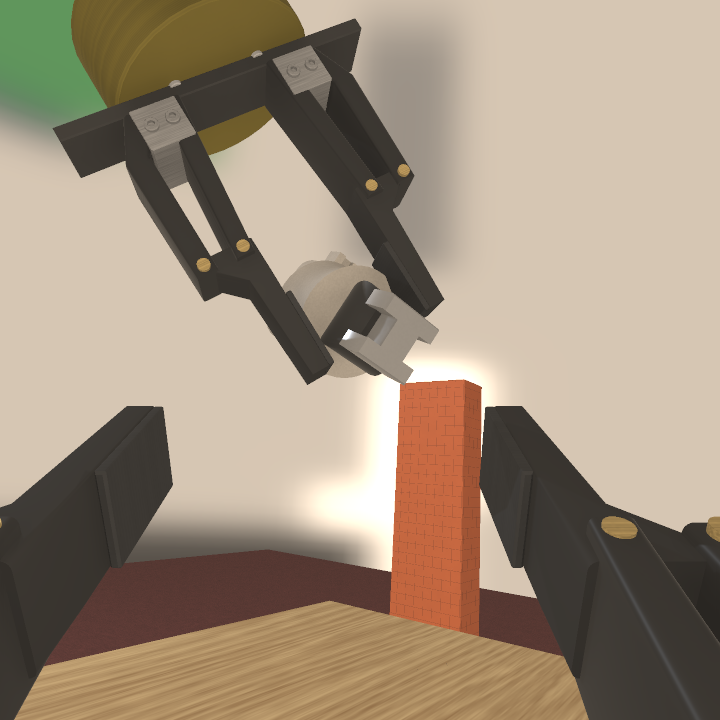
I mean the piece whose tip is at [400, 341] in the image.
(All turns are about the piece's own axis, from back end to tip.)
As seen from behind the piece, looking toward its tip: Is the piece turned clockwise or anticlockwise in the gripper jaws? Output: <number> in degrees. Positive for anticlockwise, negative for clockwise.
-30
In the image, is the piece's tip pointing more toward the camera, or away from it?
Toward
